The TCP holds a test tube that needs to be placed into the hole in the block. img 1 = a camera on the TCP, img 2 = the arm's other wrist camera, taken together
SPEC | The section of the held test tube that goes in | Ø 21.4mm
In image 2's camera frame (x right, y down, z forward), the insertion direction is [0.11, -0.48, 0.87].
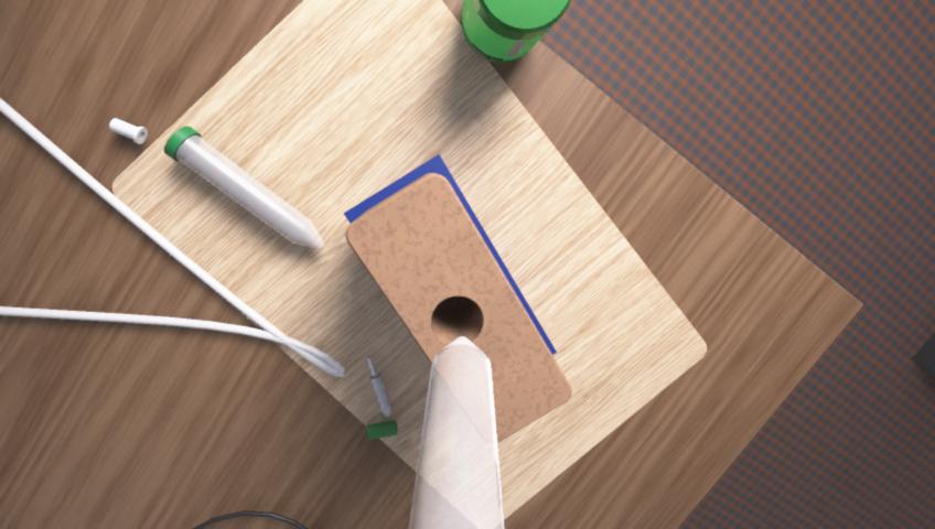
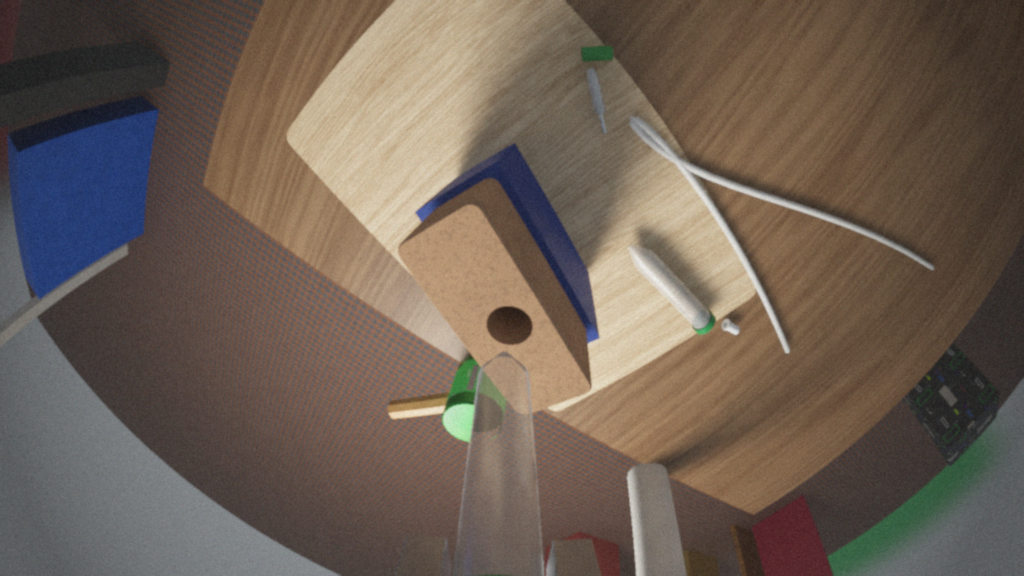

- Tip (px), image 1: (461, 342)
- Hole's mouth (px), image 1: (457, 321)
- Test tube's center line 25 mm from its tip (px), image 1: (460, 379)
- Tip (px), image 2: (504, 356)
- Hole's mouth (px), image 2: (509, 326)
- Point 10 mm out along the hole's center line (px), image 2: (507, 337)
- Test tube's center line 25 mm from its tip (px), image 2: (503, 386)
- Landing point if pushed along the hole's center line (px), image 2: (510, 326)
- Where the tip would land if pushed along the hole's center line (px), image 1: (456, 320)

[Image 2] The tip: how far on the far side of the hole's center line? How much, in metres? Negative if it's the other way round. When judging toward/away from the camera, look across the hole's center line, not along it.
0.0001

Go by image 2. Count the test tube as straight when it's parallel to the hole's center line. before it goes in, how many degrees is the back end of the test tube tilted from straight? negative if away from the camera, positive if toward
+9°

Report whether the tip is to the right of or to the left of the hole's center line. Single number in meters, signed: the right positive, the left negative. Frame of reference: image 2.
0.0004

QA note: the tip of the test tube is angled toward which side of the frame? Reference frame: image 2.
Left

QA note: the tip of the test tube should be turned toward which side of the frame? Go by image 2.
Right
